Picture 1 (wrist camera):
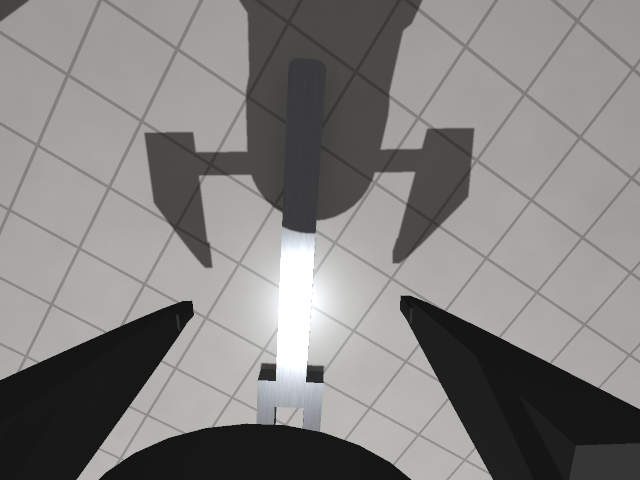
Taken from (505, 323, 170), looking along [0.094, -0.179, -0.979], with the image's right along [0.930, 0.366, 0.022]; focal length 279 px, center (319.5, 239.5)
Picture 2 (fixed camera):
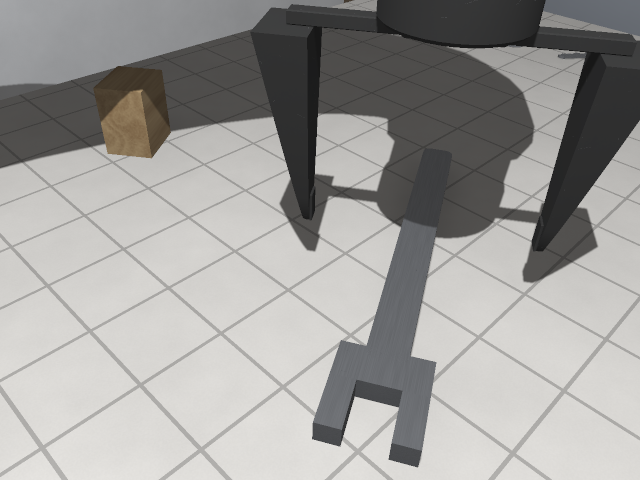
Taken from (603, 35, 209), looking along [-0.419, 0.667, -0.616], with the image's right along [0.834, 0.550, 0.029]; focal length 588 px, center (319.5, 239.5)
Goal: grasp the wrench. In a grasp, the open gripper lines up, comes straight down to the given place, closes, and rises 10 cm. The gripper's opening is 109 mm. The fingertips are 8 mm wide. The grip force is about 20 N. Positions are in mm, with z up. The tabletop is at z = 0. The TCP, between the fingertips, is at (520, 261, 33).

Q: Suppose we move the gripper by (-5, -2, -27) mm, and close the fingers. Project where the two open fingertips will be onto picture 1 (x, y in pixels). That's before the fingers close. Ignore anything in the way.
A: (203, 289) and (378, 284)

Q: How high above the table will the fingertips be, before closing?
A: 6 mm

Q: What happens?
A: It's held firmly, and lifts cleanly.

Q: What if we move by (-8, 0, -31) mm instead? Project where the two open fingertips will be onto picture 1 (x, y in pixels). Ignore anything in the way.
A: (201, 282) and (374, 278)

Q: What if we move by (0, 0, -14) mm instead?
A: (203, 297) and (393, 292)

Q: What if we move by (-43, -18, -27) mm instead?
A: (135, 291) and (312, 286)

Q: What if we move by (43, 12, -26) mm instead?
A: (283, 295) and (456, 290)

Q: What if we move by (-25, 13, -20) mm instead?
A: (172, 259) and (360, 255)
